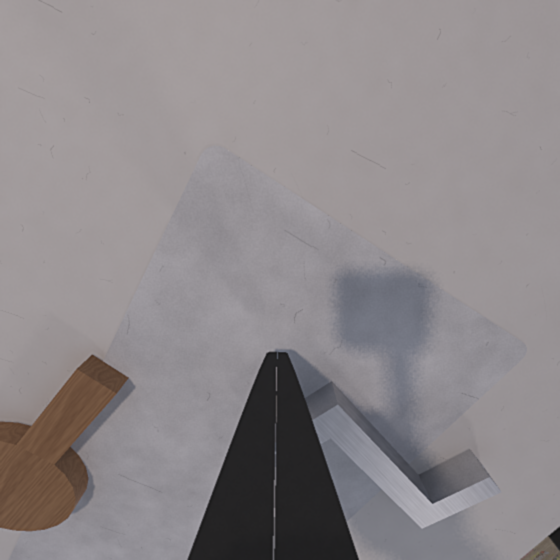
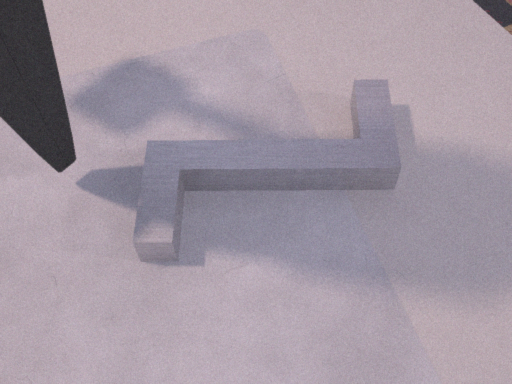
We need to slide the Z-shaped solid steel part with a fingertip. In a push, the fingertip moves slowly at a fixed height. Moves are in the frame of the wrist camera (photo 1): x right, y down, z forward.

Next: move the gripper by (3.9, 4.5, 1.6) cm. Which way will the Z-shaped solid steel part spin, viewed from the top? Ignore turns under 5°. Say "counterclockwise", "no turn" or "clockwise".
no turn
